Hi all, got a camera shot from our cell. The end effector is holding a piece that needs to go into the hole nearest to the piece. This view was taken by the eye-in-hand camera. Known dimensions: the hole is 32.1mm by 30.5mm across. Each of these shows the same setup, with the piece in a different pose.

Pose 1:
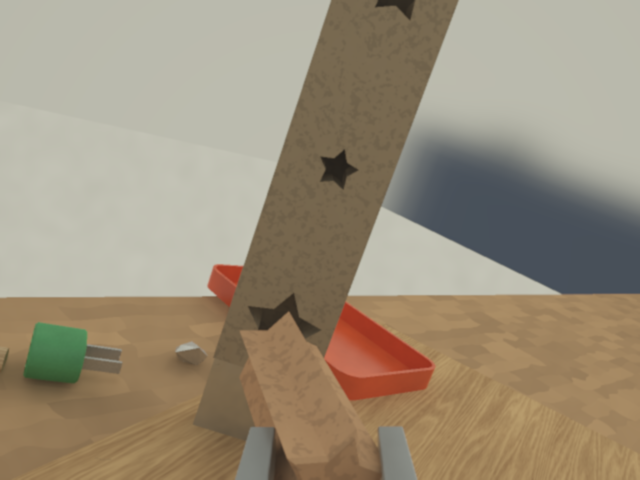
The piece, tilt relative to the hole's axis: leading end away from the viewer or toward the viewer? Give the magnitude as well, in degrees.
Toward, 2.0 degrees
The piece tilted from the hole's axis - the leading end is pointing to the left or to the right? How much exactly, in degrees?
Left, 17.3 degrees
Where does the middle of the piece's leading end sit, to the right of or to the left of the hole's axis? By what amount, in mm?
Left, 1.3 mm
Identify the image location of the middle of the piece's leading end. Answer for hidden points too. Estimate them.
(273, 349)
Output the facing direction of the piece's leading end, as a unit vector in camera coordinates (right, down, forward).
[-0.29, -0.31, 0.90]

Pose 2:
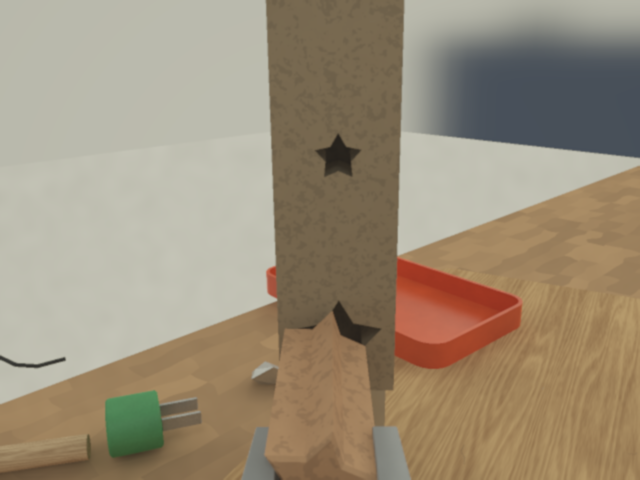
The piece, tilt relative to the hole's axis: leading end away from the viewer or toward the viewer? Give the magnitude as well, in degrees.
0.0 degrees
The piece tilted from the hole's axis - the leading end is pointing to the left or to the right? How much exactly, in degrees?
0.0 degrees
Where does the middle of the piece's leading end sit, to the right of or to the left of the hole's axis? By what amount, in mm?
Left, 6.3 mm
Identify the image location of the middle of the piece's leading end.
(322, 347)
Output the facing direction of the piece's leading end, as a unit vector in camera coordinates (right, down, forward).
[0.01, -0.31, 0.95]

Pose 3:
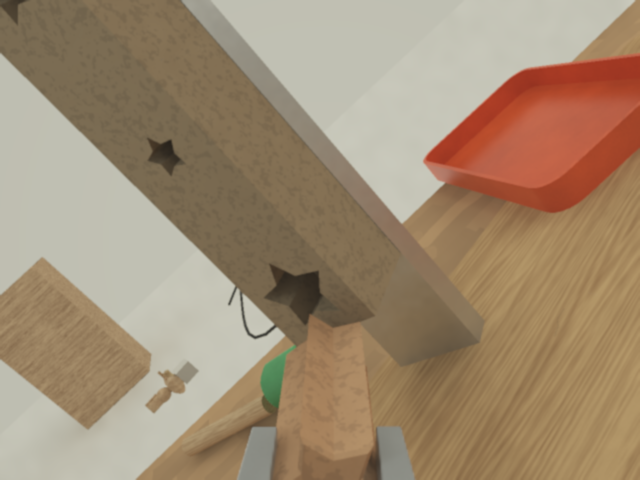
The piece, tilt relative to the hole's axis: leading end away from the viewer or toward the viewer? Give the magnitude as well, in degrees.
Away, 27.7 degrees
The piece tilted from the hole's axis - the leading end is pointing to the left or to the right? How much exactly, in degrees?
Left, 9.9 degrees
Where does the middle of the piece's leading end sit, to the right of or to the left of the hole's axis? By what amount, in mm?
Right, 19.0 mm
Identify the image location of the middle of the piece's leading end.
(329, 347)
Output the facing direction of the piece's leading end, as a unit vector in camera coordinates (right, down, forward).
[0.01, -0.31, 0.95]

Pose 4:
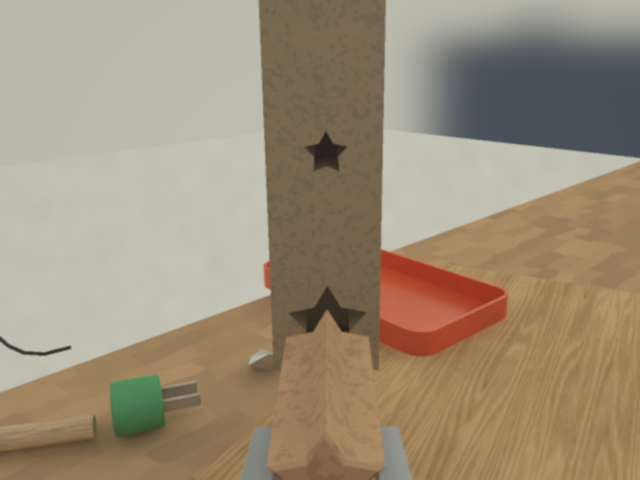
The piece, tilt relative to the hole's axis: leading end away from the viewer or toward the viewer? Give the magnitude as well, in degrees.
0.0 degrees
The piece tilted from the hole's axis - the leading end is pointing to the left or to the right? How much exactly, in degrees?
0.0 degrees
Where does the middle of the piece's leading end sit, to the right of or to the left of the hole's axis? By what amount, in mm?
0.0 mm
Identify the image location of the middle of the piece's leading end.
(327, 347)
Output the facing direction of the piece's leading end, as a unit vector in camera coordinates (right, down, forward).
[0.01, -0.31, 0.95]

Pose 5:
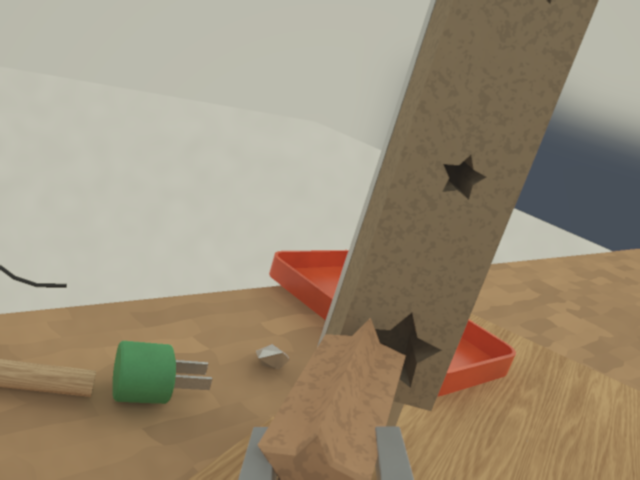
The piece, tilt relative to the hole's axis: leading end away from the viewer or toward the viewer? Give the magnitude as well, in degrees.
Away, 4.9 degrees
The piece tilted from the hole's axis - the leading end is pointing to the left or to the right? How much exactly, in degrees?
Right, 13.0 degrees
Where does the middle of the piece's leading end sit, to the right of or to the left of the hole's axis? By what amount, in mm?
Left, 13.0 mm
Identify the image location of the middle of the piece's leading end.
(362, 355)
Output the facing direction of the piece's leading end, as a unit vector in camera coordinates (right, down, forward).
[0.24, -0.26, 0.93]

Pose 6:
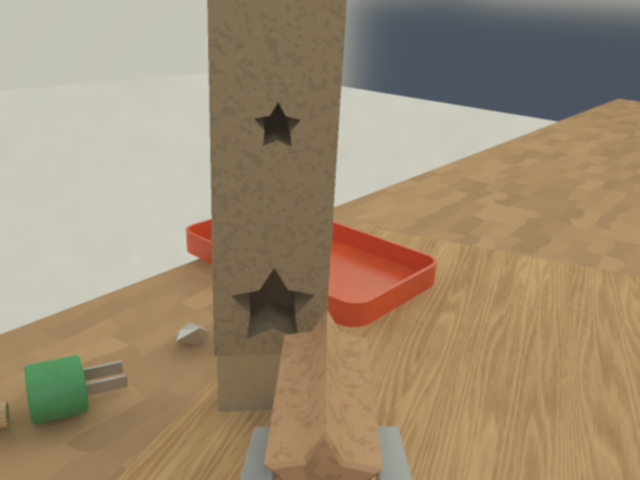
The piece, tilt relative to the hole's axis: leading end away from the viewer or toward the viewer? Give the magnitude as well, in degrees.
Away, 5.9 degrees
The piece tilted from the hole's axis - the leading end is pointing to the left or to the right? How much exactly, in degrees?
Right, 7.1 degrees
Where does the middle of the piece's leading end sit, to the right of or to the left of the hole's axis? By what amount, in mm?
Right, 16.7 mm
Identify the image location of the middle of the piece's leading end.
(325, 347)
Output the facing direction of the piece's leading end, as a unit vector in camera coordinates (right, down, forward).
[0.01, -0.31, 0.95]

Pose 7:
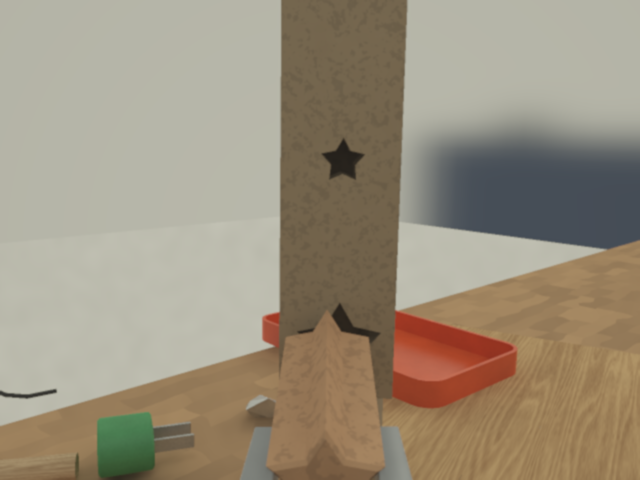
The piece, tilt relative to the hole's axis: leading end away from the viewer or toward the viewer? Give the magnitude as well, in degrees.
Toward, 8.5 degrees
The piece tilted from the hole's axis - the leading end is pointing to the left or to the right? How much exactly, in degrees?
Right, 0.7 degrees
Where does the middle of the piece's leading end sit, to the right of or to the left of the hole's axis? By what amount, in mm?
Left, 4.4 mm
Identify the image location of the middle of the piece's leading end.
(327, 347)
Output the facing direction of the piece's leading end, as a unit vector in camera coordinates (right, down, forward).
[0.01, -0.31, 0.95]

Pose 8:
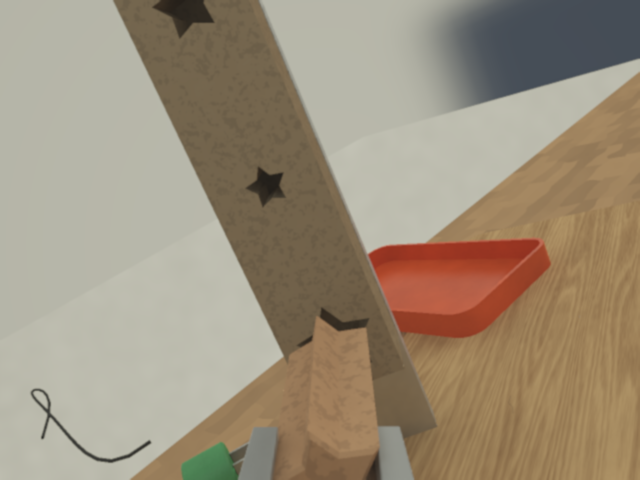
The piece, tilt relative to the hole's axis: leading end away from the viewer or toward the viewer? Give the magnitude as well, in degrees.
Toward, 0.1 degrees
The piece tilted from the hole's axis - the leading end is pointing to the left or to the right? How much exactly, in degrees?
Left, 0.2 degrees
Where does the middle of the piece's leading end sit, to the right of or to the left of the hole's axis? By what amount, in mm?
Left, 1.9 mm
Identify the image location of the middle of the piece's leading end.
(332, 351)
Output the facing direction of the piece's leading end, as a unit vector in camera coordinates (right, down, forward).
[0.02, -0.28, 0.96]
